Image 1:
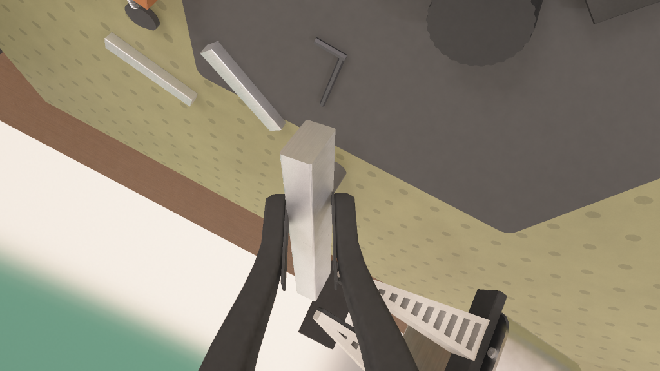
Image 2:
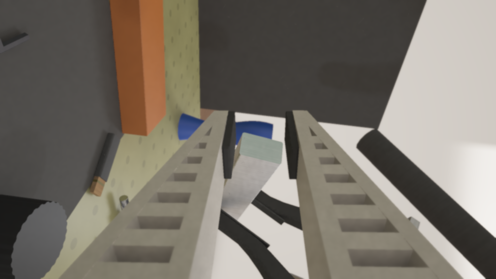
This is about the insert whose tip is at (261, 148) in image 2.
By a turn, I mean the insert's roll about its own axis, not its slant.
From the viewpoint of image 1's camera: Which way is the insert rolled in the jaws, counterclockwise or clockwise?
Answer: Clockwise

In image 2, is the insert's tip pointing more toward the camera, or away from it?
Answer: Toward
